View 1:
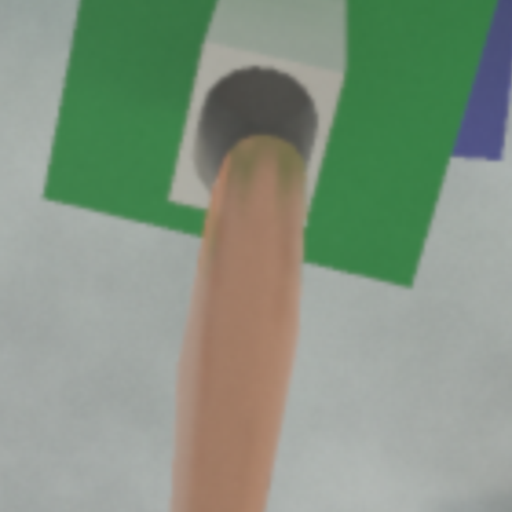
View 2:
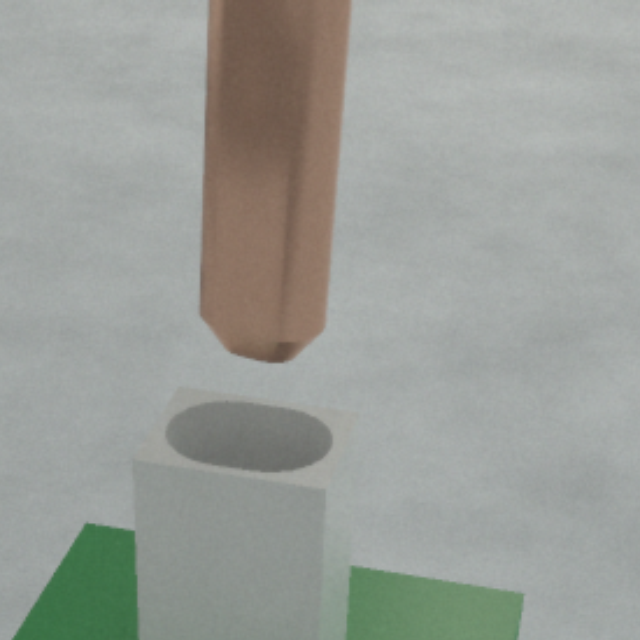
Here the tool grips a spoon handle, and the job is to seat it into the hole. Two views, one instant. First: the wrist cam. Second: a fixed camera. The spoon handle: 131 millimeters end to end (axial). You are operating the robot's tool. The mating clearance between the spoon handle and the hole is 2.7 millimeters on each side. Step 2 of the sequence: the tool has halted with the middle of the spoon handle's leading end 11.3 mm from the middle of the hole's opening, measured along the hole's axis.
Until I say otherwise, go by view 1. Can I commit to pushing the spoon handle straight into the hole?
No. Turn the spoon handle 8.6 deg counterclockwise, as seen from its back end. Then push it straight in.
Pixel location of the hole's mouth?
[254, 138]
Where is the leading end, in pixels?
[258, 177]
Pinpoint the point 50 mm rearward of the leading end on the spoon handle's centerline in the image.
[234, 380]
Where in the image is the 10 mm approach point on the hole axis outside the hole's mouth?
[249, 165]
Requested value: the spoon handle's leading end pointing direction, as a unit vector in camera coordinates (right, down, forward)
[0.17, -0.36, 0.92]
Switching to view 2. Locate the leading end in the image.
[260, 348]
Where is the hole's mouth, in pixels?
[249, 435]
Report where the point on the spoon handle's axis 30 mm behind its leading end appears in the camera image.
[274, 97]
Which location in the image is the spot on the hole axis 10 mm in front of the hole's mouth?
[250, 362]
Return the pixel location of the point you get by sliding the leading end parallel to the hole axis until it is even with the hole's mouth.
[259, 430]
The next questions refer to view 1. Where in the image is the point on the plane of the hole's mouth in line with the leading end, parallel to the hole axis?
[263, 146]
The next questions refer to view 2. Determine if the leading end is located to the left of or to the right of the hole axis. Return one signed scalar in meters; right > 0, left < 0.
0.001
